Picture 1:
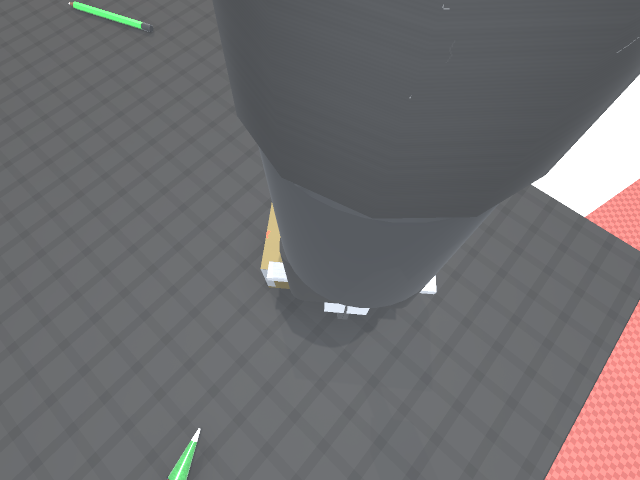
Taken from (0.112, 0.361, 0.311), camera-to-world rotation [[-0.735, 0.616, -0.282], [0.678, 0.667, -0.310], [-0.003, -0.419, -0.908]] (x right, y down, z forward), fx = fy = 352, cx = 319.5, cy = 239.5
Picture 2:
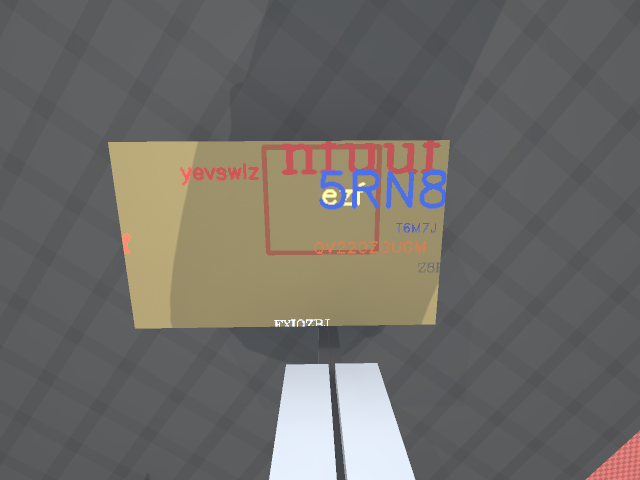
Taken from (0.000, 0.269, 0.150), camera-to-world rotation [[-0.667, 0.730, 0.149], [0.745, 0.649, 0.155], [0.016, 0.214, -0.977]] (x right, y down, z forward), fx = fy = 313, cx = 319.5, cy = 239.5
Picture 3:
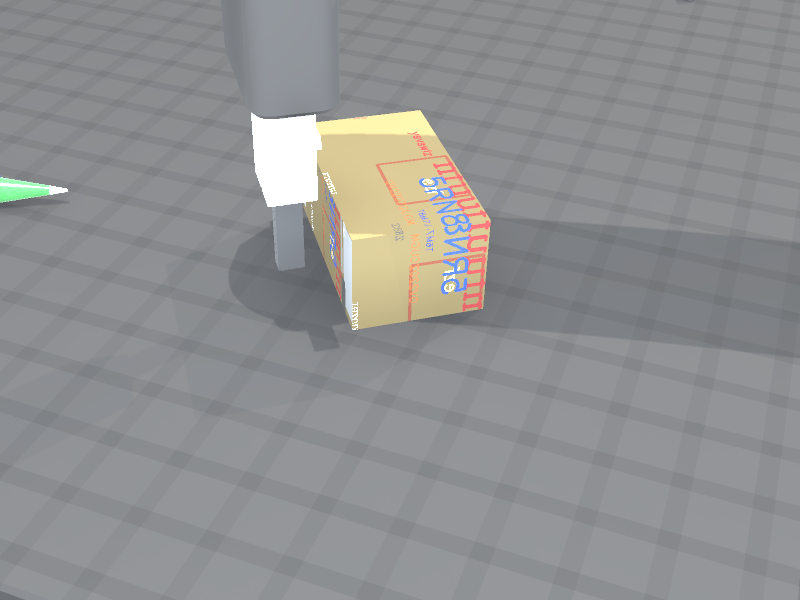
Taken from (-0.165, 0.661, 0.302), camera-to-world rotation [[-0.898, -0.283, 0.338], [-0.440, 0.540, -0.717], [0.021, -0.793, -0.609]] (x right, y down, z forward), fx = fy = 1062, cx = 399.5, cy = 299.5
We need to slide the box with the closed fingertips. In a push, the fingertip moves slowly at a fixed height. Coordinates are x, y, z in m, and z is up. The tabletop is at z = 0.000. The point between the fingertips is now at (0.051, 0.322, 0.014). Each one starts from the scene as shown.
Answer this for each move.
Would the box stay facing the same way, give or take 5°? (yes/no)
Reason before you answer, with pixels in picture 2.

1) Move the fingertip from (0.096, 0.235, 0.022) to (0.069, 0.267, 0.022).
Center of mass: (289, 226)
Path: (106, 286) to (204, 290)
Looking along the push, its line passes 0.030 m right of the center of mass.
Pushing on the right turns it counterclockwise.
Answer: no

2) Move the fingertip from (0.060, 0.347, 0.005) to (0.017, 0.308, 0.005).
Center of mass: (289, 226)
Path: (352, 361) to (354, 253)
Looking along the push, its line passes 0.029 m right of the center of mass.
Pushing on the right turns it counterclockwise.
Answer: no

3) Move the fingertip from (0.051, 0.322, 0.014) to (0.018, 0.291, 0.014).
Center of mass: (289, 226)
Path: (326, 329) to (326, 236)
Looking along the push, its line passes 0.016 m right of the center of mass.
Pushing on the right turns it counterclockwise.
Answer: no
